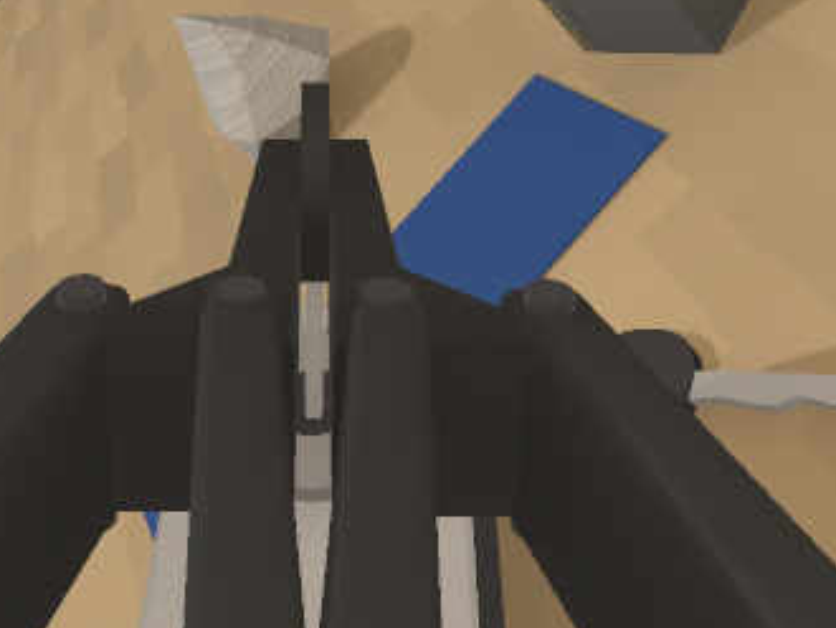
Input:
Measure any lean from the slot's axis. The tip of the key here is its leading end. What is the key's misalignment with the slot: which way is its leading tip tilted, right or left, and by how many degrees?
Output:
Left, 6 degrees
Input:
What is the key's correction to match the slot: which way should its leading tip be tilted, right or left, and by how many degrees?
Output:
Right, 6 degrees
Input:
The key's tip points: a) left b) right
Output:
a
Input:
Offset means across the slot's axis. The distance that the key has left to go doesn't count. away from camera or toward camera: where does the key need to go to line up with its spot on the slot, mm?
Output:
away from camera, 4.9 mm
